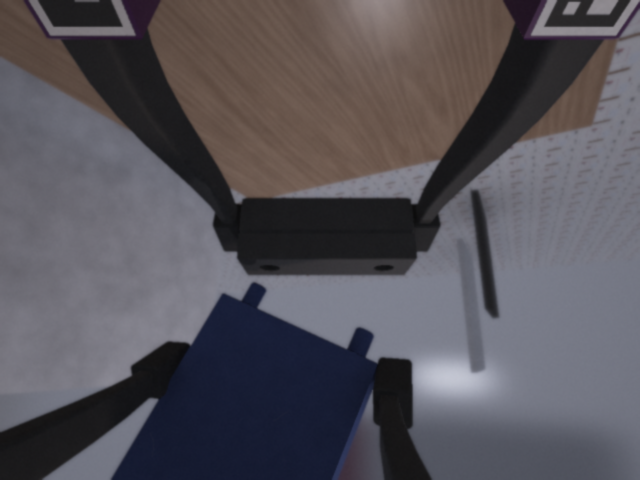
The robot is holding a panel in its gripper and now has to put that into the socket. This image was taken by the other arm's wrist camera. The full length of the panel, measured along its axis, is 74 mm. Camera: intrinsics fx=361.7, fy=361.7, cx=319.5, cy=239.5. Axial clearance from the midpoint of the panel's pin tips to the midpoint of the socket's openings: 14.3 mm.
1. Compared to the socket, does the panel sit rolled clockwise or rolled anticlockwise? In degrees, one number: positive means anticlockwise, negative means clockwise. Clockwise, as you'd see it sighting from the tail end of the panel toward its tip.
13
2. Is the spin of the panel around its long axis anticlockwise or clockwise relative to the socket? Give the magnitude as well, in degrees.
13° anticlockwise
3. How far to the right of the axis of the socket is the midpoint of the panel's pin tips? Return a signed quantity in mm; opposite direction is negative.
-5.8
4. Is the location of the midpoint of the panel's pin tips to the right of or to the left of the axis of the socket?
left
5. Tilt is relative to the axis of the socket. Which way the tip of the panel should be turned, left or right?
It should be turned to the left.
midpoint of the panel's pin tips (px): (309, 306)
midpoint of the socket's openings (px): (326, 268)
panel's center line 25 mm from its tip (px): (273, 379)
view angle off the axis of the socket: 72°
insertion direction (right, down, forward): [0.00, -0.93, 0.38]
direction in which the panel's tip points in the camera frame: [0.43, -0.83, 0.35]
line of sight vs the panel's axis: 79°
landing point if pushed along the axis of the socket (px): (310, 265)
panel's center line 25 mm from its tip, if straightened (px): (308, 387)
